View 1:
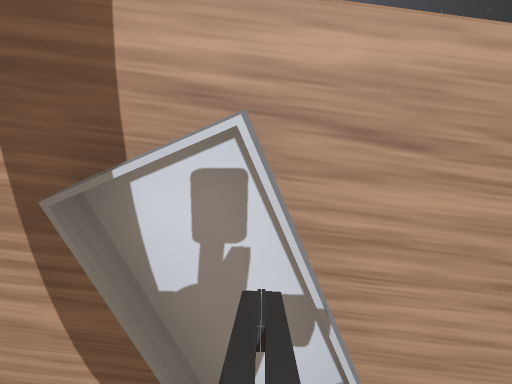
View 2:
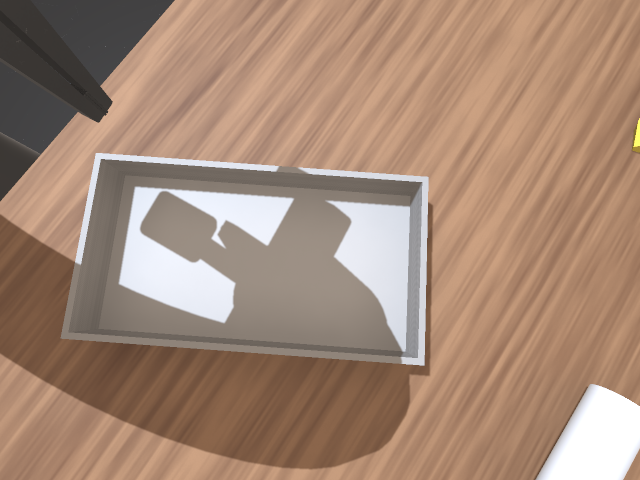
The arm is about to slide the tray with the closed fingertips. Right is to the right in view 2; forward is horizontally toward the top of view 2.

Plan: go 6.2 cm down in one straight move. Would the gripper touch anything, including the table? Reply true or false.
false
